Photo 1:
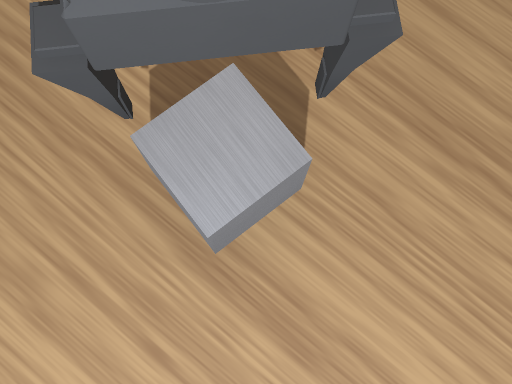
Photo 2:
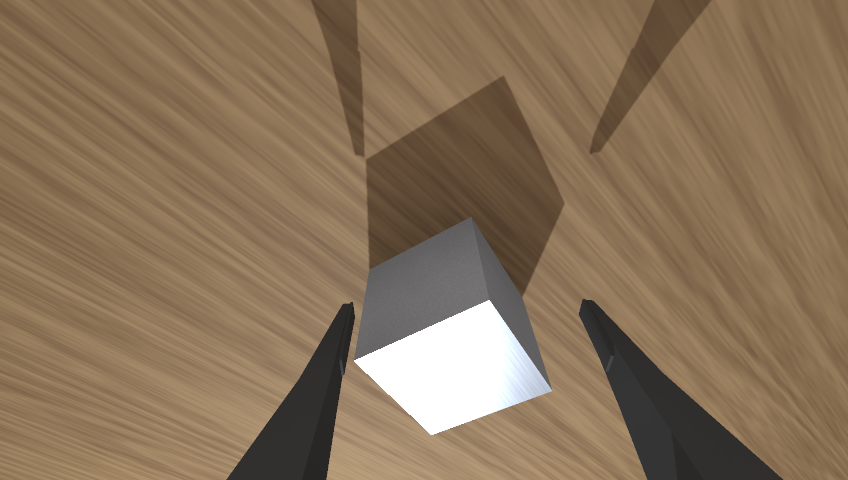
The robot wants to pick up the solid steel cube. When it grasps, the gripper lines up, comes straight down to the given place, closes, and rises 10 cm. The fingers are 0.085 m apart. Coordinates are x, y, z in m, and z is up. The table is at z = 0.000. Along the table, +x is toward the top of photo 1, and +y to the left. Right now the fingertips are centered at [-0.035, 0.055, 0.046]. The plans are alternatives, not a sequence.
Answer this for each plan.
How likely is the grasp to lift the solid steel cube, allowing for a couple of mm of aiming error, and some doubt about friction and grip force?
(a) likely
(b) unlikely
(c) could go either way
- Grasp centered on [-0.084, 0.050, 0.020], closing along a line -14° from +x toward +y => b
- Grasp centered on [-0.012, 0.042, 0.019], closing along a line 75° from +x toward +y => b
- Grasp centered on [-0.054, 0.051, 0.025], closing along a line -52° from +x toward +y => a
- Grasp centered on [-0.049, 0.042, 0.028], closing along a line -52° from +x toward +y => b
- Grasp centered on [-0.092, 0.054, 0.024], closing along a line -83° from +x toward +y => b
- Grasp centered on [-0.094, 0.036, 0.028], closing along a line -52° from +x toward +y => b
